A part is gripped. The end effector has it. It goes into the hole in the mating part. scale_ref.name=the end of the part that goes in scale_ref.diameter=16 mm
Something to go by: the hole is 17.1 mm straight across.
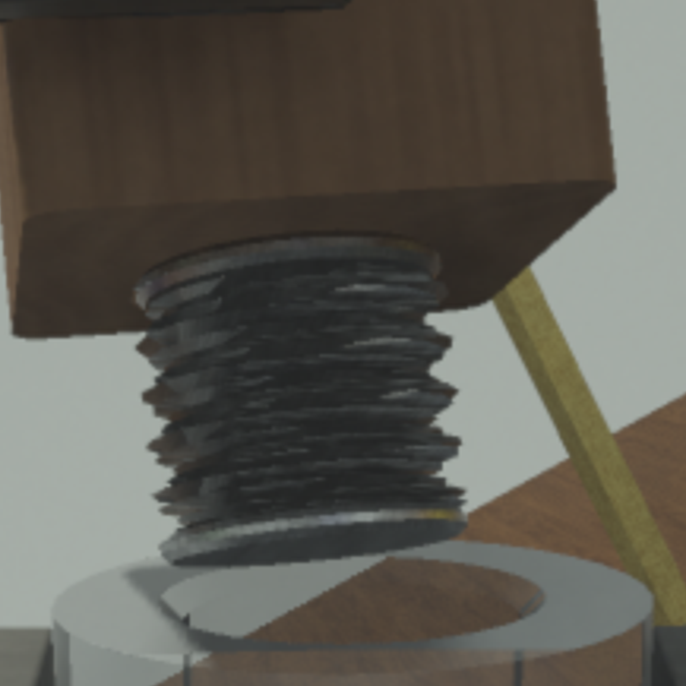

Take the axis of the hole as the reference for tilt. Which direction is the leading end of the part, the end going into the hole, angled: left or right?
right
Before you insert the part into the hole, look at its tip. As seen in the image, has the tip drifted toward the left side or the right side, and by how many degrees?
The right side, 5 degrees
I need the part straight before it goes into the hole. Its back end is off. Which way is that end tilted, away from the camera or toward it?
Away from the camera.
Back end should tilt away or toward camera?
toward
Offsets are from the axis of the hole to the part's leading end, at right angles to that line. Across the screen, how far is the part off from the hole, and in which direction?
2 mm to the left
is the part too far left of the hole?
yes
